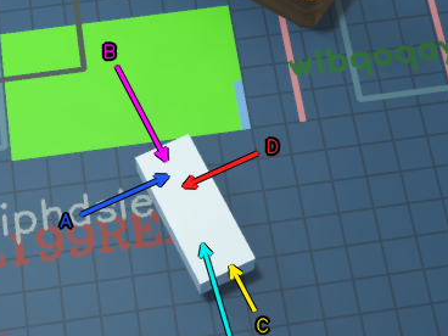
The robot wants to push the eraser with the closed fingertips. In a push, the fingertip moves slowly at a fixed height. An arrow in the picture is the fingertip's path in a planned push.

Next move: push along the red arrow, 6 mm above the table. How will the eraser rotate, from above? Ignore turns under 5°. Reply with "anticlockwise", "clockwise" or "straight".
anticlockwise
